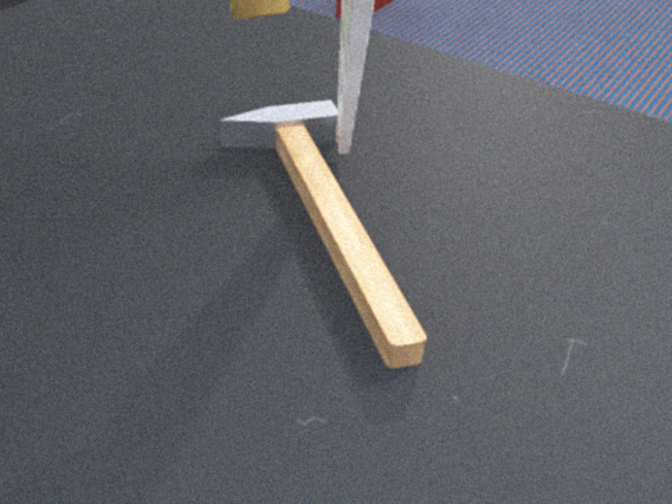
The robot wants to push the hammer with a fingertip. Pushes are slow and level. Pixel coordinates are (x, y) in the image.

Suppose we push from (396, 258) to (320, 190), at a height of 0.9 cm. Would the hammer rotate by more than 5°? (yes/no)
yes
